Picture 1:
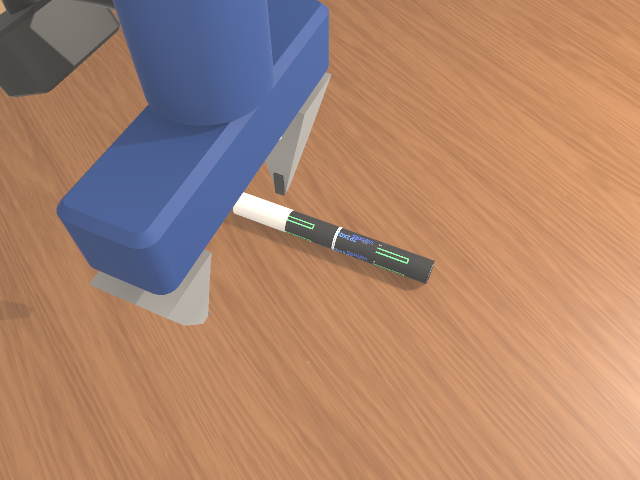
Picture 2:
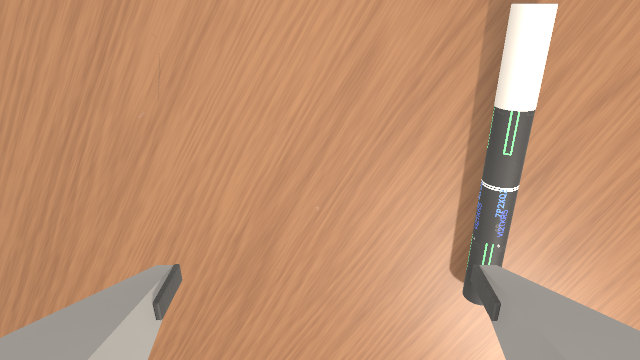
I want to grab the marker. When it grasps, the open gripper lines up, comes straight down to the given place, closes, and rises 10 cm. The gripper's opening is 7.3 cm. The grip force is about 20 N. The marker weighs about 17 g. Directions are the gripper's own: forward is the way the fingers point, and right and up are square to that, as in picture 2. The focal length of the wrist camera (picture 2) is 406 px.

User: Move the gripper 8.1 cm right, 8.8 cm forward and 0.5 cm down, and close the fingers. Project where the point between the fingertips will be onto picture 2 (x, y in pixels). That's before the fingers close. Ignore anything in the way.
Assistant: (504, 162)

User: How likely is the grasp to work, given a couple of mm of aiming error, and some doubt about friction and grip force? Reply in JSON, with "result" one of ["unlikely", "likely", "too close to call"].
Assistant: {"result": "likely"}

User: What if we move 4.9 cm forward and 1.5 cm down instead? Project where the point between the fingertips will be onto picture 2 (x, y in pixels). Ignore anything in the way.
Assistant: (325, 223)

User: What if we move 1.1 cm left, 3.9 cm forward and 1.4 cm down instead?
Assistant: (294, 237)

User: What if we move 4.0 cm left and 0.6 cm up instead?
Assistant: (165, 252)

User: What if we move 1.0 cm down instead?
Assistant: (325, 303)

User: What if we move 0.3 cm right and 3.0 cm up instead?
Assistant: (336, 162)

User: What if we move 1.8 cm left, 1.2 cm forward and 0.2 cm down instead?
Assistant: (261, 250)

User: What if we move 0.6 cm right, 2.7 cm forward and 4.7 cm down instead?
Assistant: (342, 334)
